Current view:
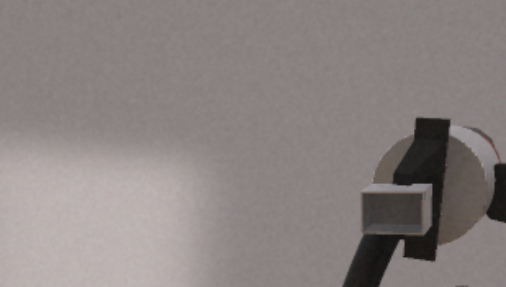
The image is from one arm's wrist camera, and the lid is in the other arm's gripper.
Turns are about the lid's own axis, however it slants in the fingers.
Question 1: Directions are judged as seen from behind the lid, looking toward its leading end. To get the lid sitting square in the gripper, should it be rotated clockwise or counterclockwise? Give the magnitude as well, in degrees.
counterclockwise, 5°
